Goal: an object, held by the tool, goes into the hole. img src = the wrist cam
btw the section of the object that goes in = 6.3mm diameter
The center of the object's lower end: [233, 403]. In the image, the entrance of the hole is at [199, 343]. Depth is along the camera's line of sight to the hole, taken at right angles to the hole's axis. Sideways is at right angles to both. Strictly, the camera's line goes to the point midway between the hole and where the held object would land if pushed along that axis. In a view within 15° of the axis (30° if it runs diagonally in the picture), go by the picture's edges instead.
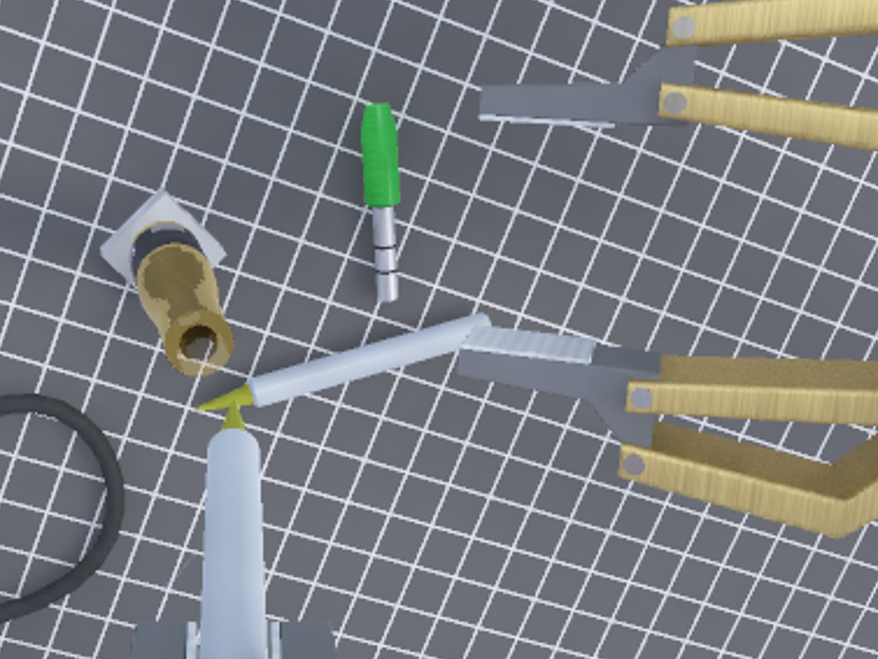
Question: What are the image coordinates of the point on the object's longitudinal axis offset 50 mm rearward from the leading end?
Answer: [233, 555]

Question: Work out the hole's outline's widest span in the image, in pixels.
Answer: 39 px

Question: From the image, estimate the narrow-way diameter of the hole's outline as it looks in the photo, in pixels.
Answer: 36 px

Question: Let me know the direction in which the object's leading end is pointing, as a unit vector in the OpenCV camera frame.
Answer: [0.00, -0.36, 0.93]

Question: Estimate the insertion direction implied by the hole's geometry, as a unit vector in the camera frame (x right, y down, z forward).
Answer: [-0.15, -0.26, 0.96]

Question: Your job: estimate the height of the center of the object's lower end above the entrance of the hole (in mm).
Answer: 38 mm

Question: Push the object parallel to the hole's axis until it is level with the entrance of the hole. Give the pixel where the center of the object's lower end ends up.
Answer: [207, 342]

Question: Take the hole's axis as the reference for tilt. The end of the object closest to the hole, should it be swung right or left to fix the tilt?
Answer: It should be swung left.

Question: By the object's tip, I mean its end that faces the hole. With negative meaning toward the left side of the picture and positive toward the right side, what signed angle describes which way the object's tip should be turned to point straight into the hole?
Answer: -10°

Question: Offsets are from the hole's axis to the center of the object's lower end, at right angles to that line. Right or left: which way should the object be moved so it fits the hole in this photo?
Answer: left

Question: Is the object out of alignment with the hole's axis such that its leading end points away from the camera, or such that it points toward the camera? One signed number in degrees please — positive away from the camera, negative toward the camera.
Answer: -3

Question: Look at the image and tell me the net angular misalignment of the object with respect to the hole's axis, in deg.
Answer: 10°
